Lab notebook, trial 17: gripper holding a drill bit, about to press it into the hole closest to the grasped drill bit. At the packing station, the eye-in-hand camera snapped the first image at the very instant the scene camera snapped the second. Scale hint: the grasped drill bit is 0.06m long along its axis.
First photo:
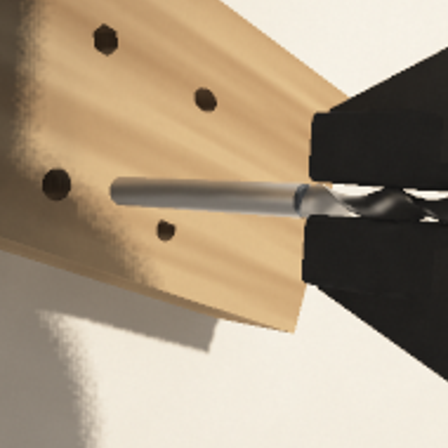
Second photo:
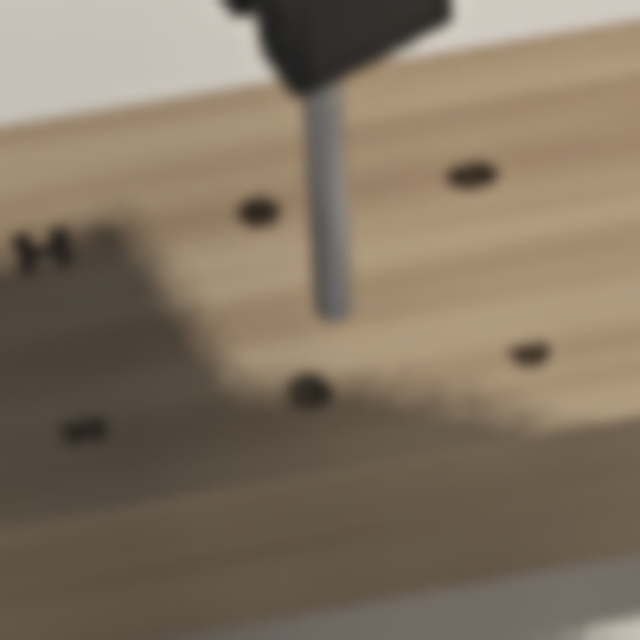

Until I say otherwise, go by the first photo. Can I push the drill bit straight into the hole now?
No. Shift the drill bit 2.2 mm towards the camera. Then slide it straight in.
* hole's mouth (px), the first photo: (56, 184)
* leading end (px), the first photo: (120, 190)
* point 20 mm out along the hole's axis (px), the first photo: (178, 195)
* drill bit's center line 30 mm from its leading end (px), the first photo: (335, 202)
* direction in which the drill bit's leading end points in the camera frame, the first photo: [-0.80, -0.04, 0.60]
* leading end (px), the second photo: (334, 309)
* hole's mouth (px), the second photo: (308, 391)
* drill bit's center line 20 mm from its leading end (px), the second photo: (324, 123)
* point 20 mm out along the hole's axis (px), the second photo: (305, 213)
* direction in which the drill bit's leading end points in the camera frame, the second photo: [0.05, 0.73, 0.69]
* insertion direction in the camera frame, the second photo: [0.02, 0.72, 0.69]
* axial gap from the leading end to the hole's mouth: 8.3 mm
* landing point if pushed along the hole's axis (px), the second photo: (335, 381)
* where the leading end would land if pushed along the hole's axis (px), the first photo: (73, 186)
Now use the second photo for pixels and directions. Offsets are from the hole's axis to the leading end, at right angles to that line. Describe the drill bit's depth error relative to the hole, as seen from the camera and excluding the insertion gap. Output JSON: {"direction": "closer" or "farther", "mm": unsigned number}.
{"direction": "farther", "mm": 0.9}
